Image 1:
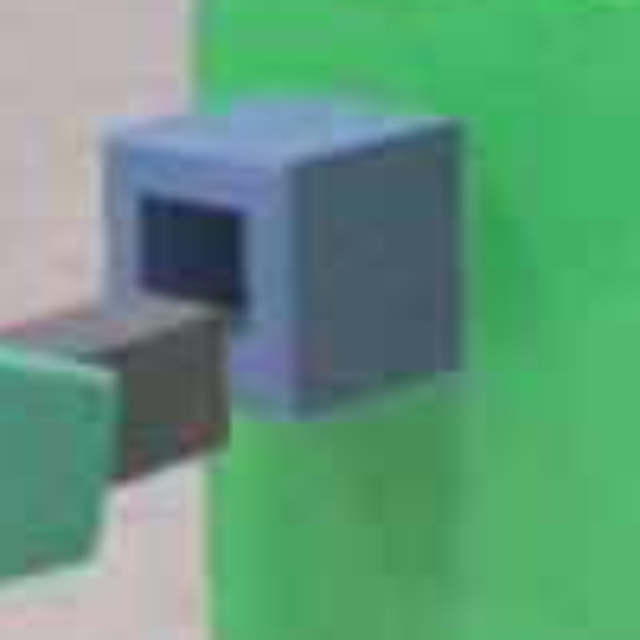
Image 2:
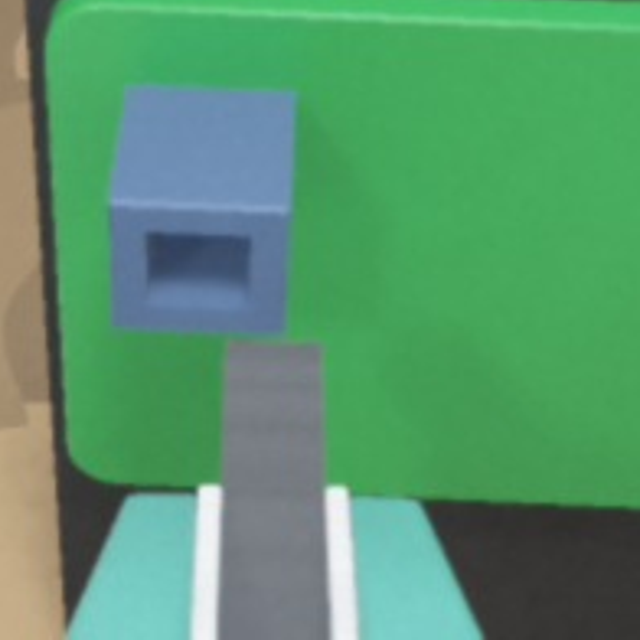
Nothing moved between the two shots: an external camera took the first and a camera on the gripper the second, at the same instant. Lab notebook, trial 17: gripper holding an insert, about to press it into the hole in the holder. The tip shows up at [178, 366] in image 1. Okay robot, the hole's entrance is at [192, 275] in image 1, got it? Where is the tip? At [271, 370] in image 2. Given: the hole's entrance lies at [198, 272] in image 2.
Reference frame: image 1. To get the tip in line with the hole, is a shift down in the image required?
no

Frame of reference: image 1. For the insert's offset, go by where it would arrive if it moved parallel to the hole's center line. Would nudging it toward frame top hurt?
No

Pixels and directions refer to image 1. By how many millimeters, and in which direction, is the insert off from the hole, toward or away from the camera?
5.7 mm toward the camera

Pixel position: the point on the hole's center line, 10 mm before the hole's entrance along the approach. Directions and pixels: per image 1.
[74, 309]

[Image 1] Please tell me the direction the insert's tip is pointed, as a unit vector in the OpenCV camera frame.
[0.59, -0.13, 0.80]

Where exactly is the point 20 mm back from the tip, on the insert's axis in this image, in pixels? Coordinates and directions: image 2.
[271, 579]

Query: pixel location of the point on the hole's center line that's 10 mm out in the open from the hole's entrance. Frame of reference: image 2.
[189, 359]

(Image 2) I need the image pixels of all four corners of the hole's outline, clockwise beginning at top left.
[145, 231], [251, 236], [249, 311], [147, 306]

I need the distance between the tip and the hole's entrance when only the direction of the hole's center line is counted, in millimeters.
8.5 mm

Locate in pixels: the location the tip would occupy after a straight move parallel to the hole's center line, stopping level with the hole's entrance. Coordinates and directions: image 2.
[275, 297]

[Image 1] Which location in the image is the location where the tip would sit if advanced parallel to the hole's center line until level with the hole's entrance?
[277, 335]

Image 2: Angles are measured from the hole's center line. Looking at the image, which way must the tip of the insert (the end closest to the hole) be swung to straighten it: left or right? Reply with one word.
right

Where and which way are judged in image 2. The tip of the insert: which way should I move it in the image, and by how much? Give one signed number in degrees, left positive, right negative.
-2°
